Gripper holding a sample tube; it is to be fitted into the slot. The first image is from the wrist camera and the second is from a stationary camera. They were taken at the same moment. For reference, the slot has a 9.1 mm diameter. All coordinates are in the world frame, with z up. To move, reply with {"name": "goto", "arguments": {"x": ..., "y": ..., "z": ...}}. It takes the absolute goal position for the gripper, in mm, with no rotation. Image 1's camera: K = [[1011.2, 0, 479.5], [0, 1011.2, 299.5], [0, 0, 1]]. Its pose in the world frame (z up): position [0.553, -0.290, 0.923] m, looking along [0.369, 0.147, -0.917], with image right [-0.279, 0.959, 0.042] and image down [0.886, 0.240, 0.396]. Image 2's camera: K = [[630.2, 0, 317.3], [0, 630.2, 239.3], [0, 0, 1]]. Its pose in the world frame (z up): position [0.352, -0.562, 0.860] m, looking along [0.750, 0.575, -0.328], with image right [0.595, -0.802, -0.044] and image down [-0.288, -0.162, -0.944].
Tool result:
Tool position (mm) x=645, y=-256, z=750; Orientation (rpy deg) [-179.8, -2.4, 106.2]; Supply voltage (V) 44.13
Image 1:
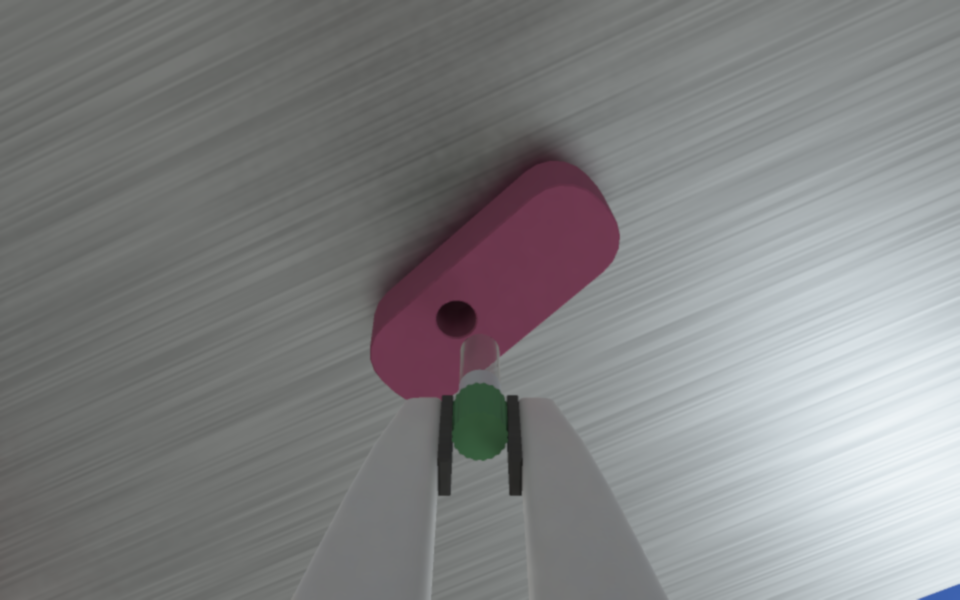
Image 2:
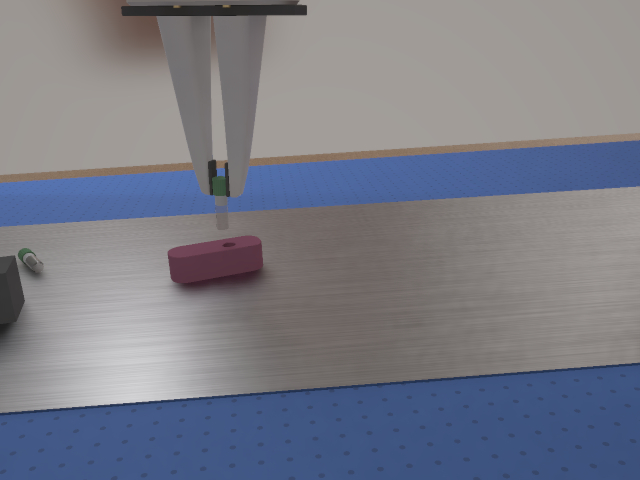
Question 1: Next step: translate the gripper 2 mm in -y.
{"name": "goto", "arguments": {"x": 645, "y": -258, "z": 750}}
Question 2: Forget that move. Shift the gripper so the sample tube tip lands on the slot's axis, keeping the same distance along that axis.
{"name": "goto", "arguments": {"x": 644, "y": -261, "z": 750}}
